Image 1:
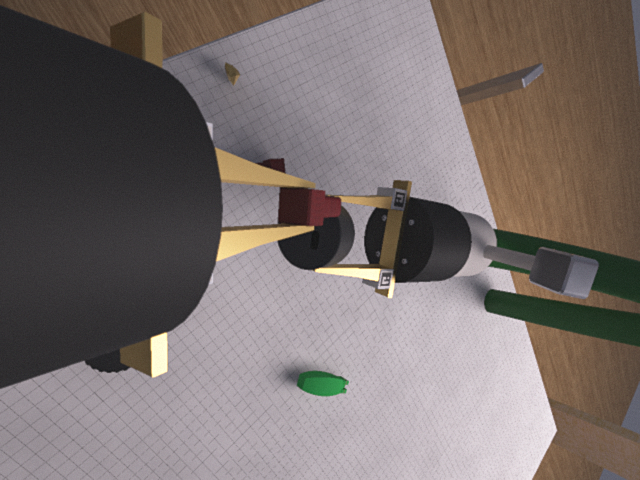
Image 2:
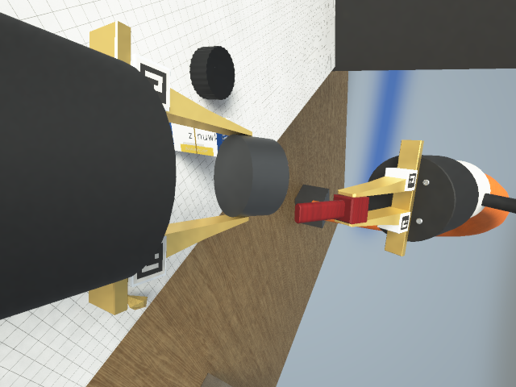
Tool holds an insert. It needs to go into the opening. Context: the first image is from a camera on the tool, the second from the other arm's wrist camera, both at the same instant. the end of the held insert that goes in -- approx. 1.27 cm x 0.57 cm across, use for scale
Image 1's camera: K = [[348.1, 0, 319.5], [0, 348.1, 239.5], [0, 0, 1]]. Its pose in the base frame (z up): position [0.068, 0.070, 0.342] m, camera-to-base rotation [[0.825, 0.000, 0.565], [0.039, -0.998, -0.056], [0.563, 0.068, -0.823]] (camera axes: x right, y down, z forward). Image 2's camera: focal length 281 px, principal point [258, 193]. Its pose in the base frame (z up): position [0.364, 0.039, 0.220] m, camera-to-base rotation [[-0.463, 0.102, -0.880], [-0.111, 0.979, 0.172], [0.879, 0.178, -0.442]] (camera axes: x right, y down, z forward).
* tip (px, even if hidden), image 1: [337, 206]
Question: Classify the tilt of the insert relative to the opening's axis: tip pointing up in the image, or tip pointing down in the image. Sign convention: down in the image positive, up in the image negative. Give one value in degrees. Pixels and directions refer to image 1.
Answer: -3
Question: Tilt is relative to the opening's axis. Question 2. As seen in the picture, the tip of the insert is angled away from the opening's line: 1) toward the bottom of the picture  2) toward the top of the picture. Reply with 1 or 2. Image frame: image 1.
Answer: 2
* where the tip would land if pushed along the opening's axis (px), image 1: [342, 207]
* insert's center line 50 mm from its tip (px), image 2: [352, 207]
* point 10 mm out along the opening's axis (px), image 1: [307, 240]
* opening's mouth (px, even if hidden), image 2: [271, 172]
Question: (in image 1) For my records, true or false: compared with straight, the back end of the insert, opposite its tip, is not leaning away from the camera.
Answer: True
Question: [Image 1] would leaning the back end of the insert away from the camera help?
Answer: yes
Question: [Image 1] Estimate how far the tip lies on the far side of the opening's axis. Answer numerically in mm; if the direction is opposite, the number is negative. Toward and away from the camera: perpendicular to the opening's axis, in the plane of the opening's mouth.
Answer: -20.1
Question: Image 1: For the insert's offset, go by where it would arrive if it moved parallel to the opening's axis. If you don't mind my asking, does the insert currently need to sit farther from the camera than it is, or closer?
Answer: farther
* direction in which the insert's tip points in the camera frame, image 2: [-0.86, 0.04, -0.52]
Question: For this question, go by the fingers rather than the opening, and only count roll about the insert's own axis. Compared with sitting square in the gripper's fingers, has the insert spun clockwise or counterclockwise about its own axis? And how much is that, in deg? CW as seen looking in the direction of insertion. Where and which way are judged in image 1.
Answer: clockwise, 3°
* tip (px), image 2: [297, 213]
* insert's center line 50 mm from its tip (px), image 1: [300, 206]
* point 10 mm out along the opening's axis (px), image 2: [283, 172]
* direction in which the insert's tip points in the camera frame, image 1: [0.42, -0.08, 0.91]
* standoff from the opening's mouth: 9.0 mm
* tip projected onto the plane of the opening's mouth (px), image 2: [285, 214]
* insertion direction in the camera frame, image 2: [-0.84, 0.00, -0.55]
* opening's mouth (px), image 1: [314, 240]
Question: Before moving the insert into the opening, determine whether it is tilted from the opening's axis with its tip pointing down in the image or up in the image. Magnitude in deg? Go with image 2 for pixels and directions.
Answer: down, 2°
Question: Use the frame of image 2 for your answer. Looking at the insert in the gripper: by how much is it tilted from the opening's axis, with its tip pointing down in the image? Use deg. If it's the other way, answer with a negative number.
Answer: 2
